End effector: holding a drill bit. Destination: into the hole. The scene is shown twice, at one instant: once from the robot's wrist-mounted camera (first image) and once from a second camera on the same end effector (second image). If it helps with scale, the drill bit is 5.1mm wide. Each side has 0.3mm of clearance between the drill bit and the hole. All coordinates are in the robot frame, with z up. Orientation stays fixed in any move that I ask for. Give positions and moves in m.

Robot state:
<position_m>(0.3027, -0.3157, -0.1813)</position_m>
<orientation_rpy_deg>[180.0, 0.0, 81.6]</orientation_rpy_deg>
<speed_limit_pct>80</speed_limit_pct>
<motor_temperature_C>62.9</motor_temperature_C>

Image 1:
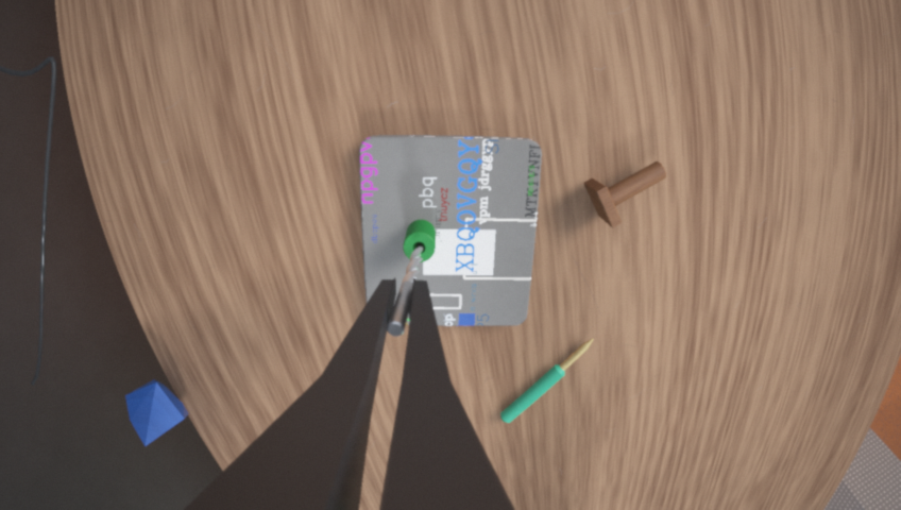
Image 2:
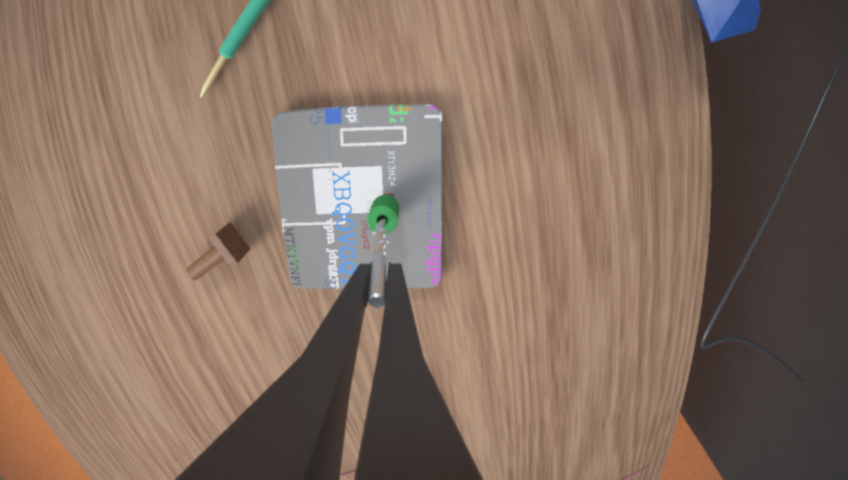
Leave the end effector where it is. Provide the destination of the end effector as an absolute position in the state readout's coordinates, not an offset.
(0.3027, -0.3157, -0.1813)

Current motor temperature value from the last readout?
62.9 C
